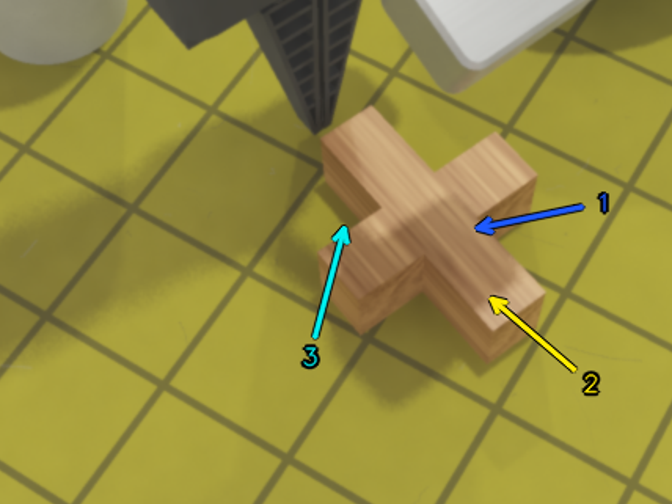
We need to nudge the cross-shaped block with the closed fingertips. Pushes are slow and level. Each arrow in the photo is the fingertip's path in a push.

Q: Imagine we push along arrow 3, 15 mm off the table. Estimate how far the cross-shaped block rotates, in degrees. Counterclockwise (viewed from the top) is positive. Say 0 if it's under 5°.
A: -25
